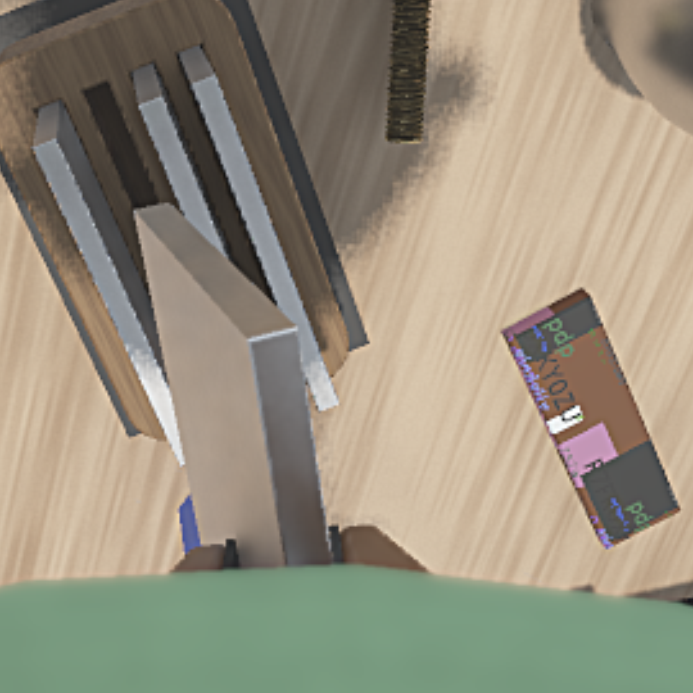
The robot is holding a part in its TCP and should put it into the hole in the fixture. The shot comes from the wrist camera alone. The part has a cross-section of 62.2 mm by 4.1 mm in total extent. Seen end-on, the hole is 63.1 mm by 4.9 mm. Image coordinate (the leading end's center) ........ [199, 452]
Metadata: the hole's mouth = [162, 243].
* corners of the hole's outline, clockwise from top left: [82, 91], [108, 81], [233, 378], [210, 387]
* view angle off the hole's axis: 18°
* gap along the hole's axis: 89.8 mm
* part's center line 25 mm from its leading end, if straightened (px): [219, 563]
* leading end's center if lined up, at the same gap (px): [203, 463]
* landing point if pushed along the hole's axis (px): [159, 236]
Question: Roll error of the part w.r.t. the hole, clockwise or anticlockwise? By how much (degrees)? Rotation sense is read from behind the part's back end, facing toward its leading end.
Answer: clockwise, 12°
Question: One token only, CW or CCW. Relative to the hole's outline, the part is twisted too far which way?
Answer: CW
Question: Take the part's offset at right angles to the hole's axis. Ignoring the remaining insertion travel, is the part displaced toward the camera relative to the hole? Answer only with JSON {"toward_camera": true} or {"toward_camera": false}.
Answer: {"toward_camera": true}
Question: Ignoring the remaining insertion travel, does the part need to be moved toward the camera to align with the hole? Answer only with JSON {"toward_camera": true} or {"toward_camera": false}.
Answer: {"toward_camera": false}
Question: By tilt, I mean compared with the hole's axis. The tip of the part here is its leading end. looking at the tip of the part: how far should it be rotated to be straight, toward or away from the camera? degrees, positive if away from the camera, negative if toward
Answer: -2°
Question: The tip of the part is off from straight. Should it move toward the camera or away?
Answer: toward
